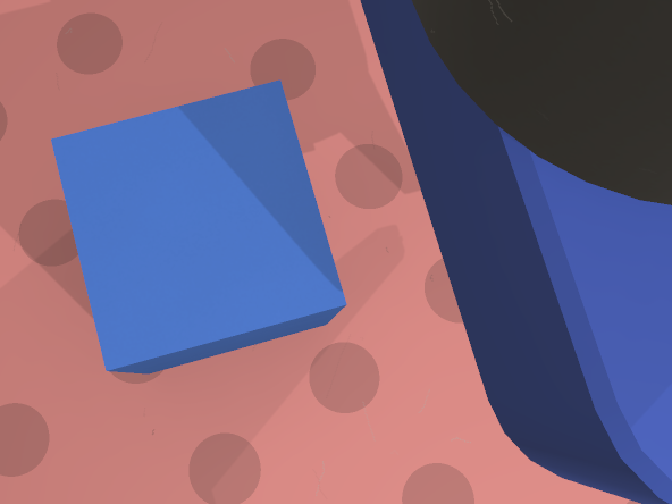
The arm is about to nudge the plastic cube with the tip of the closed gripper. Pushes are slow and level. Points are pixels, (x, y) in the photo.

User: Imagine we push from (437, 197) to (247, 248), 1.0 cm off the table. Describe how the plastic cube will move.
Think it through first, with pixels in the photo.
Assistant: In the photo, it goes mostly left.
The center of mass is at (206, 244). Projected to the push's height, it's at (211, 256).
The push's line passes through the center of mass.
Pushing left, through the center of mass, slides it with almost no turn.
Answer: It slides along with almost no turn.
